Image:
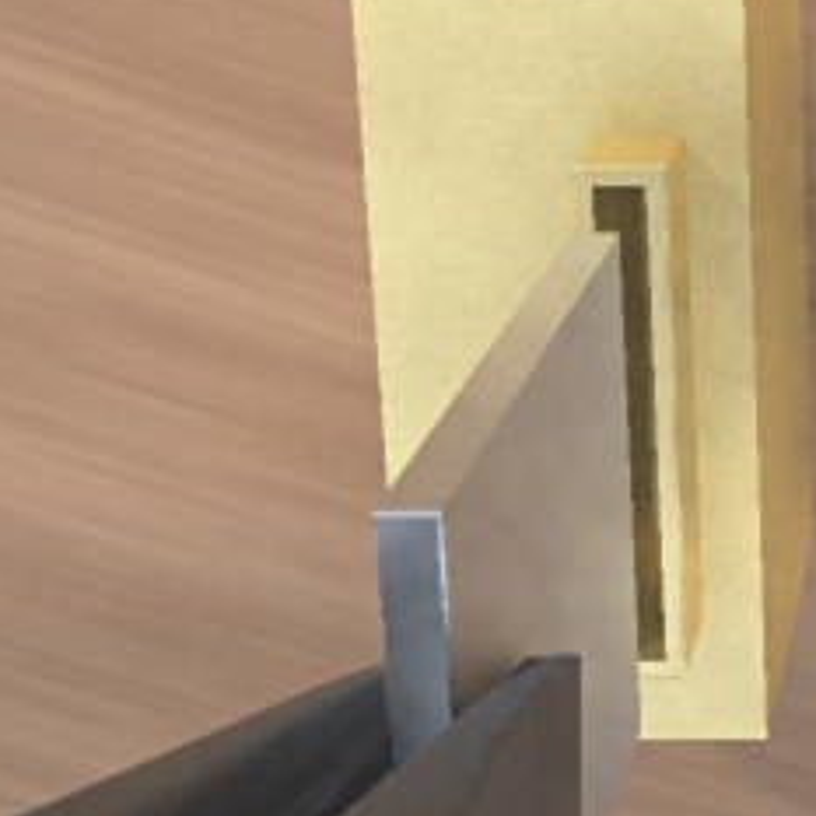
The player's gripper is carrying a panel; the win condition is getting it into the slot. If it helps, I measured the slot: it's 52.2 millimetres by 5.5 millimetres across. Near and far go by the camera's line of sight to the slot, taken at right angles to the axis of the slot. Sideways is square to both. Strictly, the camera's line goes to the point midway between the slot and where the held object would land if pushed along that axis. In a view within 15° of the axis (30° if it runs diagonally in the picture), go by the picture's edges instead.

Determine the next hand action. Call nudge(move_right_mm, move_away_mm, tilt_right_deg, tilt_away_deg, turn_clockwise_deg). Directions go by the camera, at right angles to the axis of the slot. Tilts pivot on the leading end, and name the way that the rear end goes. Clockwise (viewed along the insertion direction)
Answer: nudge(-0.4, -0.1, 0, 0, 0)
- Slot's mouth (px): (629,429)
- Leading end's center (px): (607,487)
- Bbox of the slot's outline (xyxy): [591, 185, 666, 661]
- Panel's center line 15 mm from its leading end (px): (573,560)
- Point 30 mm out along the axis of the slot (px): (564,567)
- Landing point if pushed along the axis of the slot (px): (633,432)
